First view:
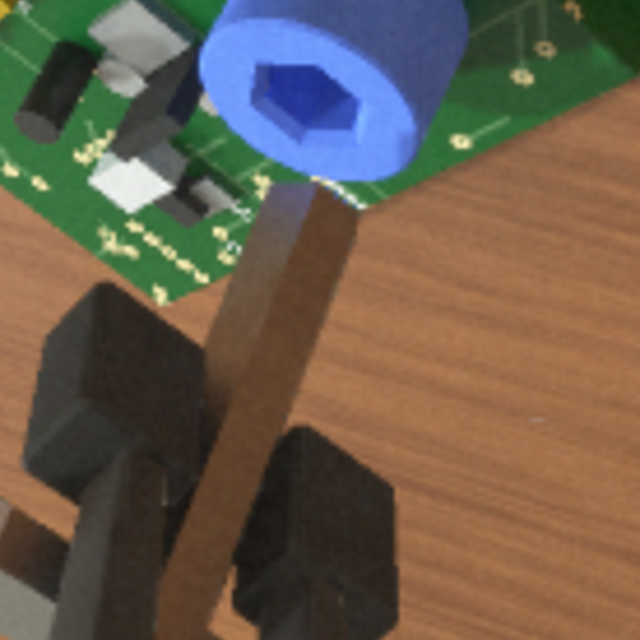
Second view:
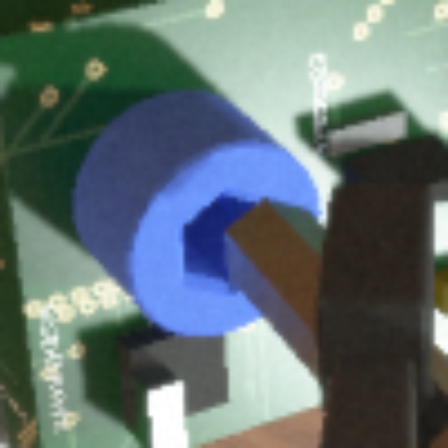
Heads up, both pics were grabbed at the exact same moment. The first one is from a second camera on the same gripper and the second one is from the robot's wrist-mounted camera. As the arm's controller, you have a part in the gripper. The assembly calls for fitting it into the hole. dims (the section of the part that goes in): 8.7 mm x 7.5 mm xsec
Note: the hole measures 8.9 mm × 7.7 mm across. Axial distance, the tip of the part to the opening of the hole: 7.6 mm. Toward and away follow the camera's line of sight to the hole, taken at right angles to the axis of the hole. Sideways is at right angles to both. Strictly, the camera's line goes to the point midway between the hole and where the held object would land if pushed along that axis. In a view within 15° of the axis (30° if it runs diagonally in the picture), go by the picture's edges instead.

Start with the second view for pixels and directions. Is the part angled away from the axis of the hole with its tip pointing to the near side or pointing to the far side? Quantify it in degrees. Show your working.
If it were straight, the part would be seen about 40° from end-on
It's seen about 36° from end-on
Its back end leans 40 - 36 = 4° to the near side, so its tip points to the far side
So: far side, 4°
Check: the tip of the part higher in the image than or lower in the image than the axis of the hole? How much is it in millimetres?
higher, 2.4 mm
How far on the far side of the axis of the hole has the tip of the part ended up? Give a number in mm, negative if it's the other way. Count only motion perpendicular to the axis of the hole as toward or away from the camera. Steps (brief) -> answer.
The second view: tip at (265, 239), hole at (228, 242)
The first view: tip at (314, 210), hole at (308, 106)
Let g be the gap along the axis, d the offset away from the second view's camera, and s the offset downward in the second view
s ≈ -2.4 mm
In the second view it looks 2.1 mm out along the axis: 0.63 g + 0.78 d + 0.01 s = 2.1
In the first view it looks 4.0 mm across the axis (right is positive): -0.97 d - 0.25 s = 4.0
Solving: g = 7.7 mm, d = -3.5 mm
So: -3.5
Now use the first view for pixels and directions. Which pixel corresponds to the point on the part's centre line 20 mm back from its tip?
(233, 413)
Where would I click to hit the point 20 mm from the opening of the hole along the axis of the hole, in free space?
(212, 303)
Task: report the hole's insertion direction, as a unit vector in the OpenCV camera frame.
[0.36, -0.81, 0.47]
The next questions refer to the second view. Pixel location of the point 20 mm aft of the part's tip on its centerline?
(368, 354)
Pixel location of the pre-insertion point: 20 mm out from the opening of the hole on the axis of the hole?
(340, 352)
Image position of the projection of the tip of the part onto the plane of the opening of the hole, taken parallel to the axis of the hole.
(224, 201)
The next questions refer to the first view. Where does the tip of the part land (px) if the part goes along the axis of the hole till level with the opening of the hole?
(348, 137)
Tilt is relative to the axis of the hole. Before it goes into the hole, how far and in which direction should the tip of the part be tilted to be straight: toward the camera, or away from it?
4° toward the camera
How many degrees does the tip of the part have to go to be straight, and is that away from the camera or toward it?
4°, toward the camera
